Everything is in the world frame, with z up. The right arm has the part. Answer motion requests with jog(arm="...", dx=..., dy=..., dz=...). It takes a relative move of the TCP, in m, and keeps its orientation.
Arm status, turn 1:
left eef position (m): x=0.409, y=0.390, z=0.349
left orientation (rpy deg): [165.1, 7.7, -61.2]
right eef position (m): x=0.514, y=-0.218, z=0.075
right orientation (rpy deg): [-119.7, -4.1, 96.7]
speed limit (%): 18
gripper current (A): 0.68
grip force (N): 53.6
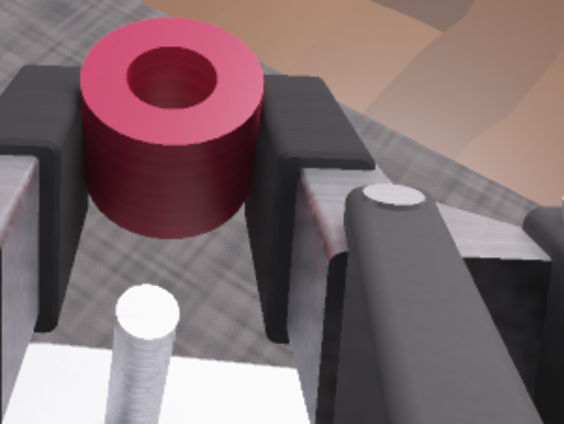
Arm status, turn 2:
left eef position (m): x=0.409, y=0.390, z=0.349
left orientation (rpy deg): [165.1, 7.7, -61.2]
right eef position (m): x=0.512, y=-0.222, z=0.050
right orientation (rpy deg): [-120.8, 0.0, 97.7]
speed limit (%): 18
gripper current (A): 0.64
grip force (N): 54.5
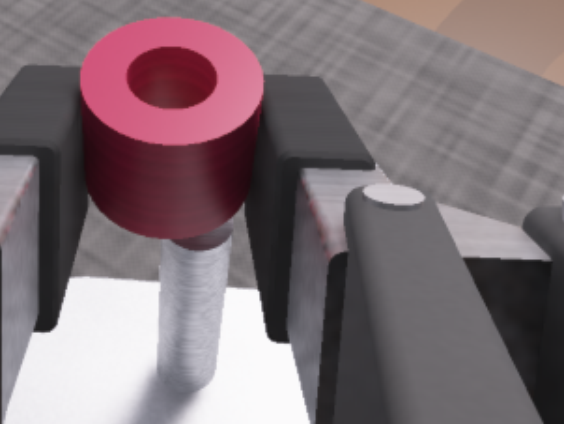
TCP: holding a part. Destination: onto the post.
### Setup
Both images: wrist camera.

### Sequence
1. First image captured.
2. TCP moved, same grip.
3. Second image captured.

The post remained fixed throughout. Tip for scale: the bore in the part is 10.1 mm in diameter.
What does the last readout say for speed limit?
18%
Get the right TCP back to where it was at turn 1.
jog(arm="right", dx=0.002, dy=0.004, dz=0.025)
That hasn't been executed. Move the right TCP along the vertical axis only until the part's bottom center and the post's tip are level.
jog(arm="right", dx=0.000, dy=0.000, dz=-0.009)
